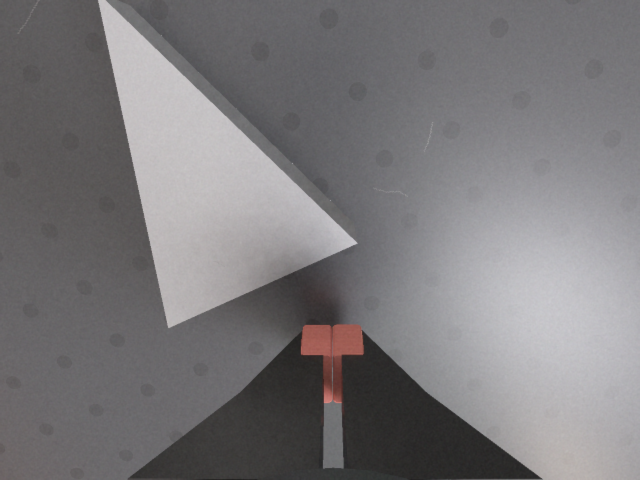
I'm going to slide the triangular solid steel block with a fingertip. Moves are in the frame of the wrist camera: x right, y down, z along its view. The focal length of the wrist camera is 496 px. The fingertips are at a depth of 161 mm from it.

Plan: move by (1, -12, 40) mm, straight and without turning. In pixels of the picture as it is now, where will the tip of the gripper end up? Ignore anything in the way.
(331, 295)

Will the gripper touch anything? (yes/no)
yes

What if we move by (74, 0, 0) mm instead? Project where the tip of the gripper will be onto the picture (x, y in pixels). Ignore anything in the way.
(559, 347)
